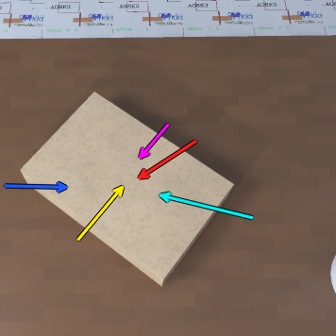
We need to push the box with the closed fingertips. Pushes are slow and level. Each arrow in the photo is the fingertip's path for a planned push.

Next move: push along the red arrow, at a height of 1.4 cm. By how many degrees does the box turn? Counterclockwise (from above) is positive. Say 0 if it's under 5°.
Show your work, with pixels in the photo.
The push goes from (195, 141) to (139, 177).
In the photo, it goes mostly left.
The center of mass is at (126, 184).
The push's line passes through the center of mass.
Pushing left, through the center of mass, slides it with almost no turn.
Answer: 0
